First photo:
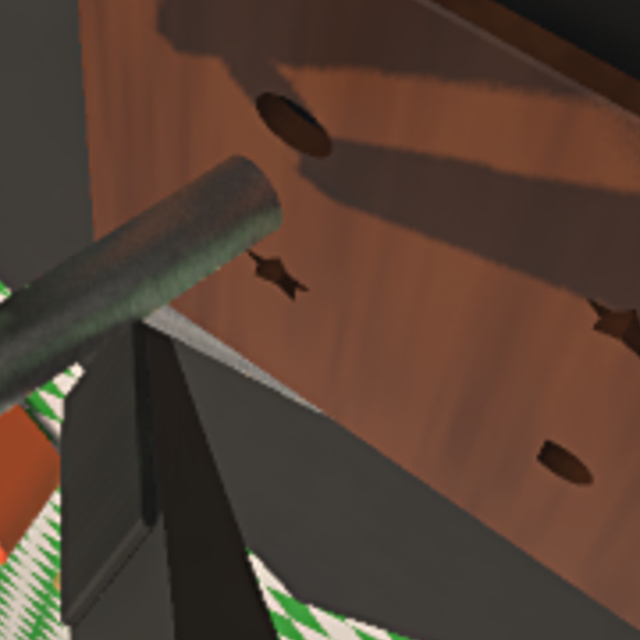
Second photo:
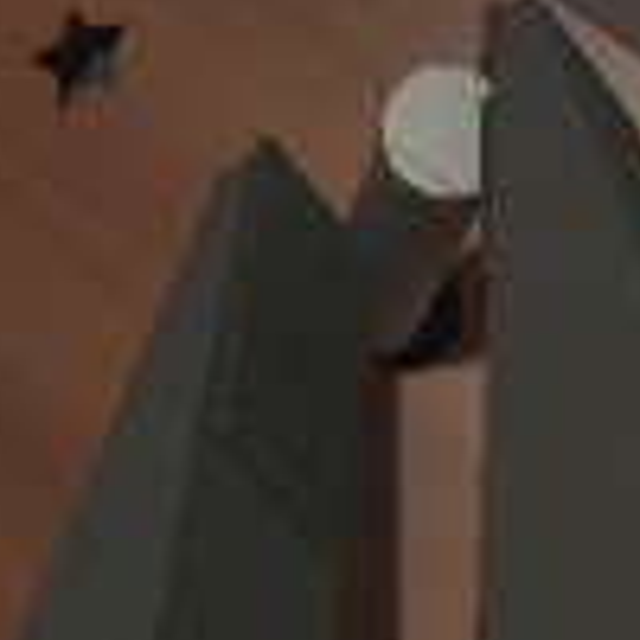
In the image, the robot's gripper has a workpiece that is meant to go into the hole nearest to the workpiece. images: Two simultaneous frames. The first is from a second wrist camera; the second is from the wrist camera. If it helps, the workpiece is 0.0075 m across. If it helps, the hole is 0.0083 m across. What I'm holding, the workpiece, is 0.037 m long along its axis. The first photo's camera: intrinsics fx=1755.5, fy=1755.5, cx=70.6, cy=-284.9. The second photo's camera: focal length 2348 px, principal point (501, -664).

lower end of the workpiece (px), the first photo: (253, 193)
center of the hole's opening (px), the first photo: (293, 125)
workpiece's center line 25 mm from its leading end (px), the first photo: (26, 340)
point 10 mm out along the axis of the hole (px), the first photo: (233, 209)
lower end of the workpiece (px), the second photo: (373, 298)
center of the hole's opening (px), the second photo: (406, 311)
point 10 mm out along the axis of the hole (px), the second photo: (377, 293)
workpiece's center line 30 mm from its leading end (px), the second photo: (431, 167)
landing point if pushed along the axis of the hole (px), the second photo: (394, 311)
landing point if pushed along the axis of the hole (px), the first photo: (297, 131)
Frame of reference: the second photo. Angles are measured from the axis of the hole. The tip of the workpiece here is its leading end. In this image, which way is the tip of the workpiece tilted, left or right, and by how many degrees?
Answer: Left, 18 degrees
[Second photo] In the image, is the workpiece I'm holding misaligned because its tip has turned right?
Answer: No
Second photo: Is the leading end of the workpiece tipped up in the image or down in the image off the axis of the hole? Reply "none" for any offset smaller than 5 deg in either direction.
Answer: down
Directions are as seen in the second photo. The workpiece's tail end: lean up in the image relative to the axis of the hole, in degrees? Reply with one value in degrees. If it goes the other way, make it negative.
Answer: 7
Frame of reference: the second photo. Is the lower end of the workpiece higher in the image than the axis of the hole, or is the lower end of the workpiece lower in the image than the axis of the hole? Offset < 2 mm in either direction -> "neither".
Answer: neither
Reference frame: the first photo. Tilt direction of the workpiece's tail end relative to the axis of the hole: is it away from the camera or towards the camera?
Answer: towards
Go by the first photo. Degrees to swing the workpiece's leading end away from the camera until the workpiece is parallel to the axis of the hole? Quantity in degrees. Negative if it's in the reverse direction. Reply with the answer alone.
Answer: -7
